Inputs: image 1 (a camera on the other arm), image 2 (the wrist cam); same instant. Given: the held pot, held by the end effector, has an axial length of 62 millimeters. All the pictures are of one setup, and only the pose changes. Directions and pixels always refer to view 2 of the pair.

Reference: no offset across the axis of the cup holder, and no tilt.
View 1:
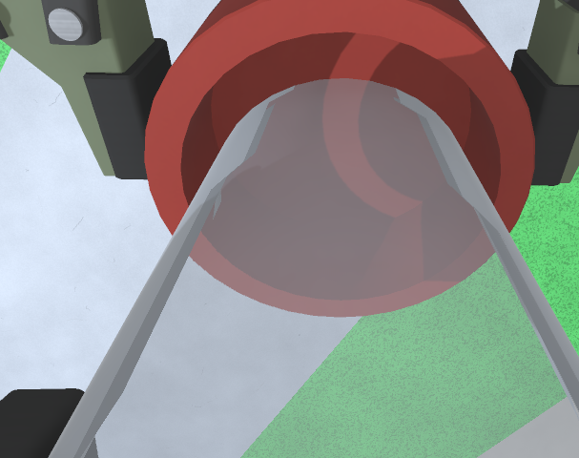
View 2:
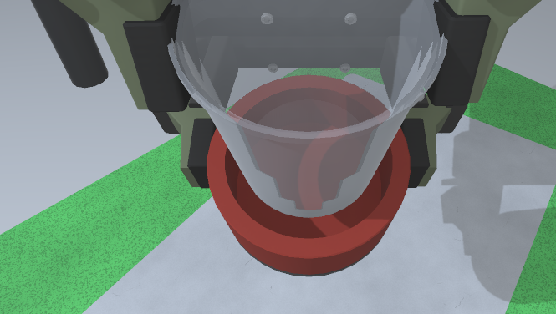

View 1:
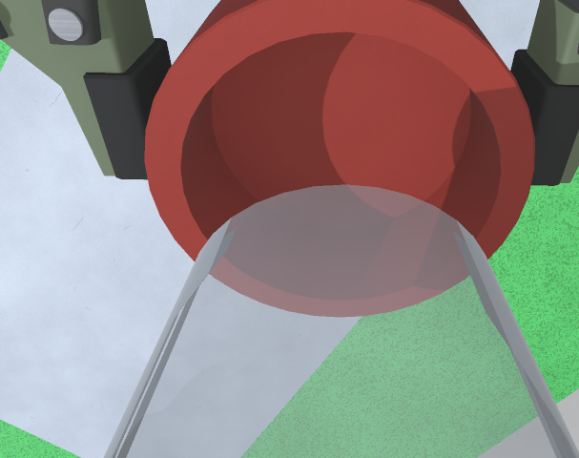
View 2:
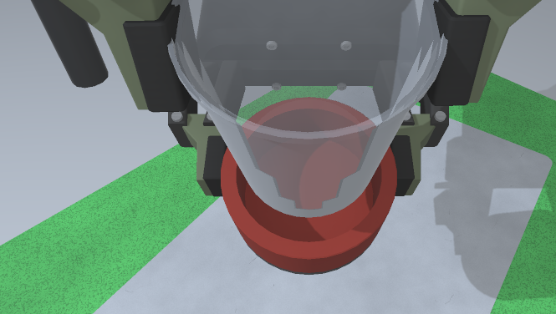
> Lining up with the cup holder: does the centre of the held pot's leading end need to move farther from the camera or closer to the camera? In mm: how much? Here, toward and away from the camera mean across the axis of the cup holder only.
farther, 4.5 mm
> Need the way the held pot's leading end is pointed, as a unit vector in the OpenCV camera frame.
[-0.01, 0.45, 0.89]

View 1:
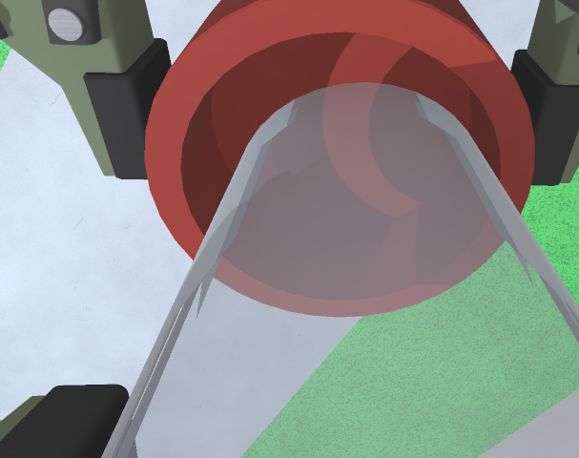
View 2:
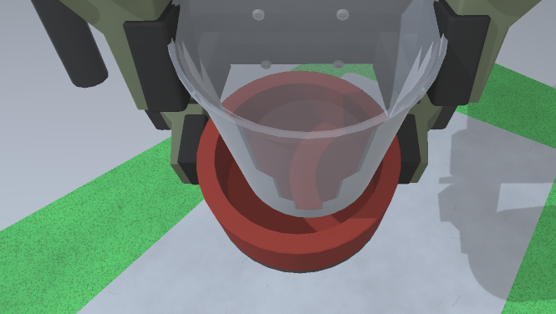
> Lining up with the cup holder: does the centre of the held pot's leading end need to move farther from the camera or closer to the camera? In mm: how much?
farther, 1.2 mm
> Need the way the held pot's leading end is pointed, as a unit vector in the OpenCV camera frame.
[-0.01, 0.45, 0.89]

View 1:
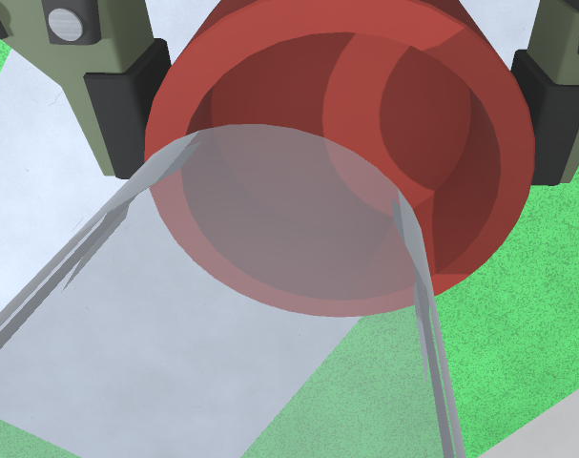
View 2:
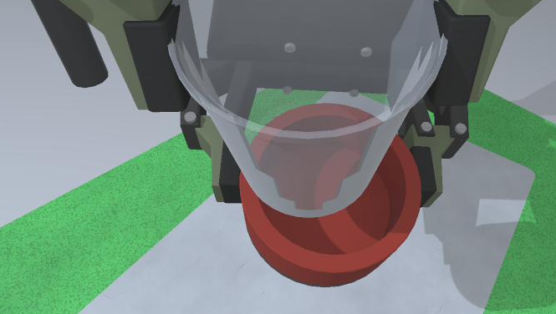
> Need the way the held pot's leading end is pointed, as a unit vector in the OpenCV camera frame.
[-0.01, 0.45, 0.89]
